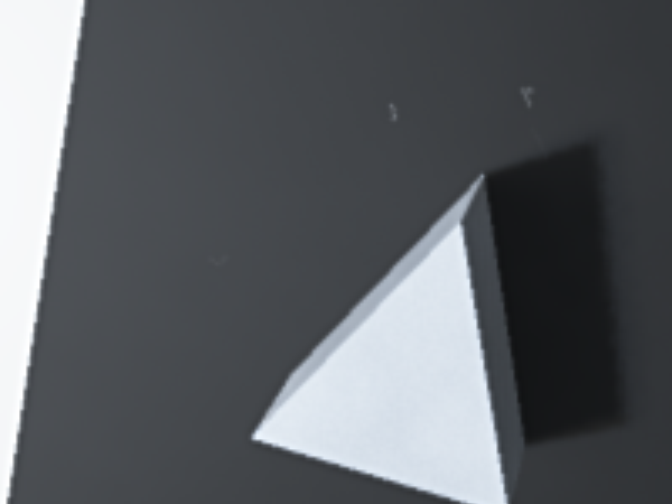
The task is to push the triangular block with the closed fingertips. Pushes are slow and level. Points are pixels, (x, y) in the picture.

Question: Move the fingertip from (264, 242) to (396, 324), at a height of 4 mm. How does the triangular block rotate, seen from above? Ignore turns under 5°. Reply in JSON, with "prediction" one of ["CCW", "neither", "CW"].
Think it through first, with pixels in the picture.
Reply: In the picture, it goes mostly right.
The center of mass is at (420, 366). Projected to the push's height, it's at (429, 346).
The push's line passes through the center of mass.
Pushing right, through the center of mass, slides it with almost no turn.
Answer: {"prediction": "neither"}
